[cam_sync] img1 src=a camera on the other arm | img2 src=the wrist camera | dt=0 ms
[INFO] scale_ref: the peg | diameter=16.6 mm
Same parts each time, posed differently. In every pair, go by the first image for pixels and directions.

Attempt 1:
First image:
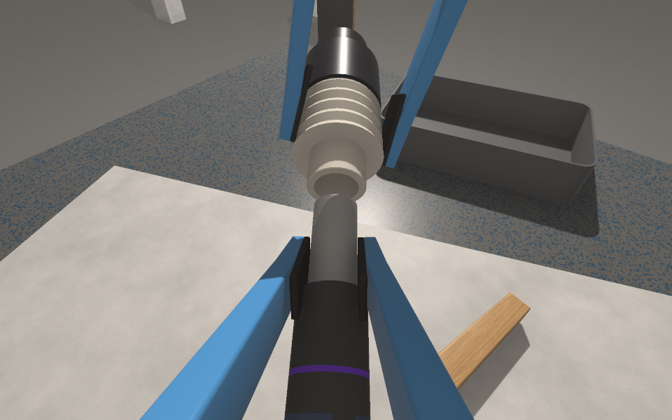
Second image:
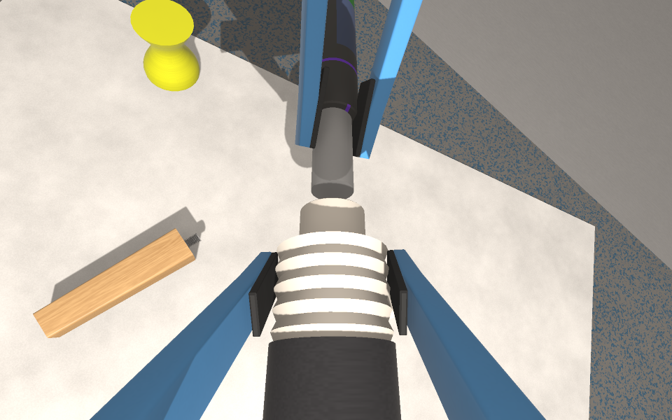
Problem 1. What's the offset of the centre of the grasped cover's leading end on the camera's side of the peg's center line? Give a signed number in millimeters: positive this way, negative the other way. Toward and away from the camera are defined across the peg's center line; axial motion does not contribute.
0.0
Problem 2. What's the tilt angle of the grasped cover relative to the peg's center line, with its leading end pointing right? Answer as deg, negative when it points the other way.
0
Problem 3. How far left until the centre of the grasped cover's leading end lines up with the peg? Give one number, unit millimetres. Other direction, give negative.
0.0
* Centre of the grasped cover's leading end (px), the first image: (336, 187)
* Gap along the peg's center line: 9.3 mm

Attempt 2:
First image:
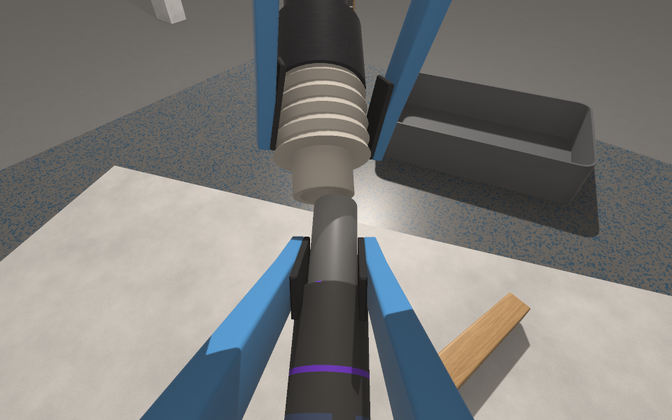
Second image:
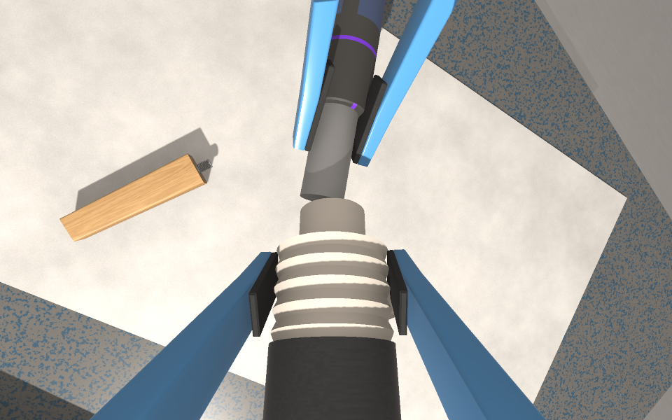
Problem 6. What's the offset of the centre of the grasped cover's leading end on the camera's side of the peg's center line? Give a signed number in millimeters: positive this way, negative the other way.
+0.7
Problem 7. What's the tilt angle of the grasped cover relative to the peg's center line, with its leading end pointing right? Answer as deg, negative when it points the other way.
+5
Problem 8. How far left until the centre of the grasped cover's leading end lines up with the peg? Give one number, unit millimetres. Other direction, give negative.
-4.8
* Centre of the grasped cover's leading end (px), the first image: (323, 196)
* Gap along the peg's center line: 4.2 mm

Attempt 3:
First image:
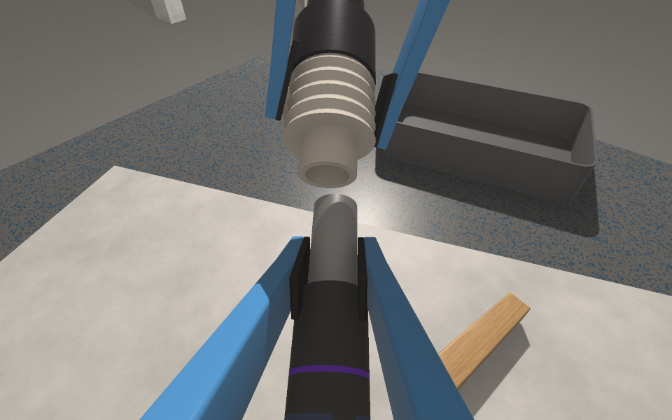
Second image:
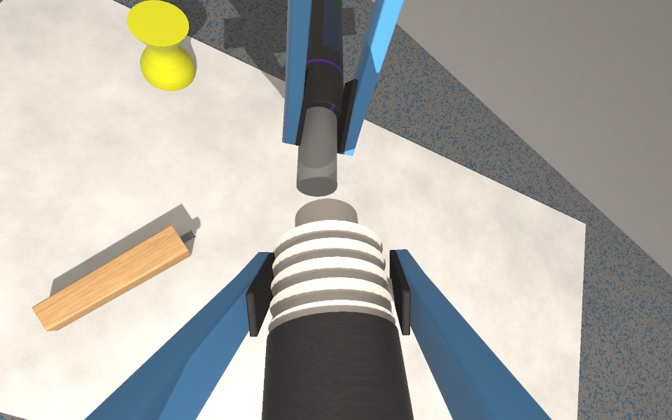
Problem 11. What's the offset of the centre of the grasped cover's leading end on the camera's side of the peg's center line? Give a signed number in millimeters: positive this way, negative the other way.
+1.1
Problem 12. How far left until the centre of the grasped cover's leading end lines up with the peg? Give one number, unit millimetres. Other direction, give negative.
-3.8
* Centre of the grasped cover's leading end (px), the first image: (327, 175)
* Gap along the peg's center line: 14.5 mm

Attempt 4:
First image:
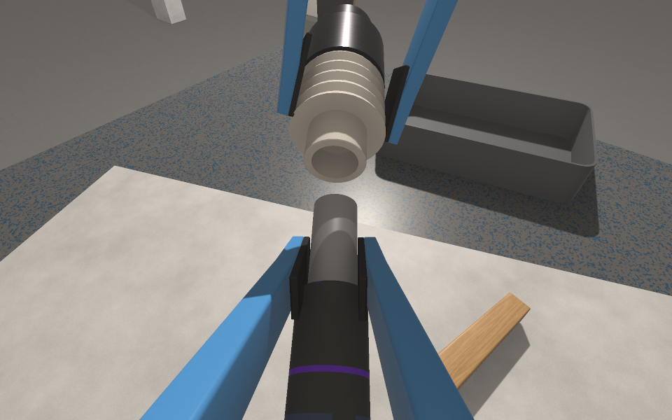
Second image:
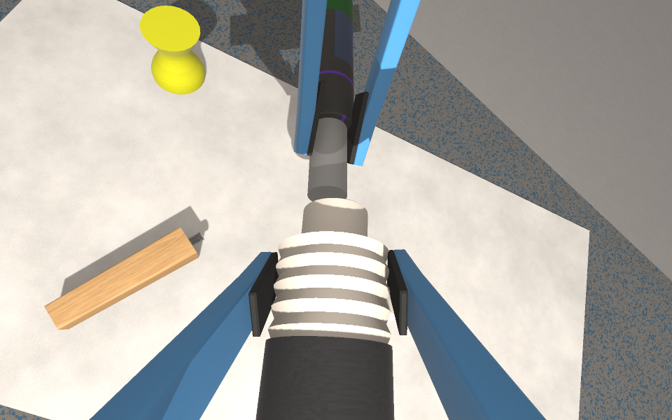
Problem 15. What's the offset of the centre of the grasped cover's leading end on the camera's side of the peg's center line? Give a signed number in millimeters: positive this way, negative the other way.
+10.7
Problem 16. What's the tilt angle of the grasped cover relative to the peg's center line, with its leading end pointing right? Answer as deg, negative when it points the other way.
-2
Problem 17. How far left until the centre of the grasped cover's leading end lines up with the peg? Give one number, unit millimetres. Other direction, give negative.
-1.0
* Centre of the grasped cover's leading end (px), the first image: (334, 162)
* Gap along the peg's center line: 12.9 mm
